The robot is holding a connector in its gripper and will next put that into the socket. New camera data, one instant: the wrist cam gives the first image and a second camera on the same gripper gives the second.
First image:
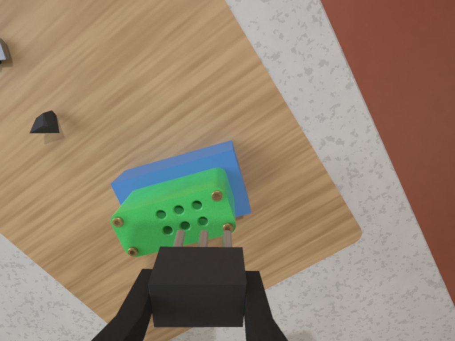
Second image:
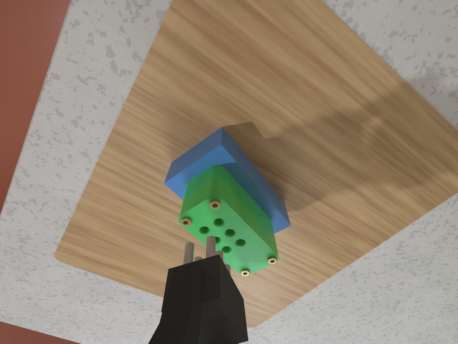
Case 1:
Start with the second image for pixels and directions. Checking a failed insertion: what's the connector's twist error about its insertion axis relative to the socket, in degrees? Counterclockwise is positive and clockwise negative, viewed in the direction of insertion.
-18°

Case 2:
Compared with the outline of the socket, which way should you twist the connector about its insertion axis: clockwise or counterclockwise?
Twist it counterclockwise.

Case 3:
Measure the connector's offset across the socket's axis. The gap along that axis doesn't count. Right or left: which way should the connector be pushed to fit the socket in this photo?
It should be pushed to the right.

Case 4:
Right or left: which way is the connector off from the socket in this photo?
It's off to the left.

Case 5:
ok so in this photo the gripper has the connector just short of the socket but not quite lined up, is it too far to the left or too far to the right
too far to the left

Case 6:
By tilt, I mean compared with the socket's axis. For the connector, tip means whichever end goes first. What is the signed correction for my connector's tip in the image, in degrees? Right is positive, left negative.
3°

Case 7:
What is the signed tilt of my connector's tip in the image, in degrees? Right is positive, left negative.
-3°

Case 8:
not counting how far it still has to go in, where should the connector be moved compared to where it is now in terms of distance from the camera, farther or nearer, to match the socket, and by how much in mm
farther, 14.2 mm

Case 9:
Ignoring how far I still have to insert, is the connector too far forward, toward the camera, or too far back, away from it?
It's too far forward.

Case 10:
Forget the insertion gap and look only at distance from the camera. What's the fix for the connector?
Move it away from the camera.

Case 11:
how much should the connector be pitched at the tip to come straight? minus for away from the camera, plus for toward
+3°

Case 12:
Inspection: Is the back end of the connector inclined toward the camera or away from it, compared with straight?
The back end is inclined 3° toward the camera.

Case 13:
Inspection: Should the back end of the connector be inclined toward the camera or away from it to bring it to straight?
The back end should be inclined 3° away from the camera.
